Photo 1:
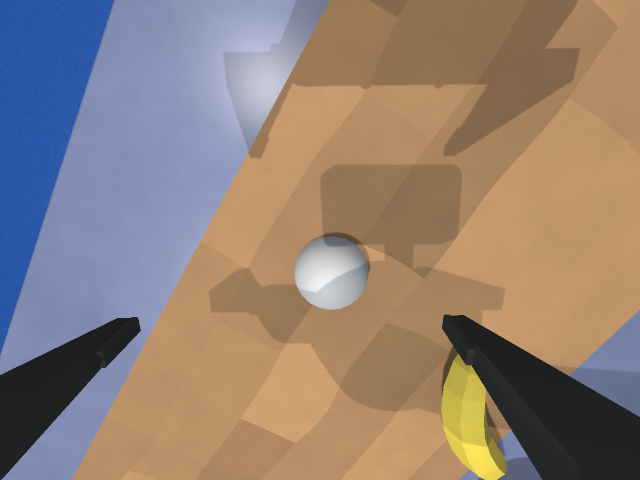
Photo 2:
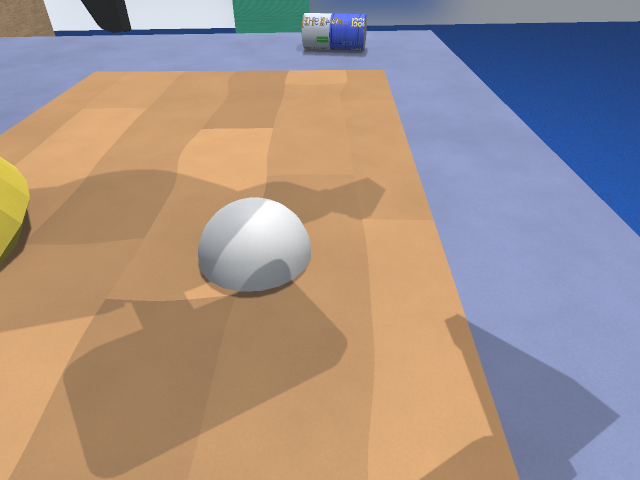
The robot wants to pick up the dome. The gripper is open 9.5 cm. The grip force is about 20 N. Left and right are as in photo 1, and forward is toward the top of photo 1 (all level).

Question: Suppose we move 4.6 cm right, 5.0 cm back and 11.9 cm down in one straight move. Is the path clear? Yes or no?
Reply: No
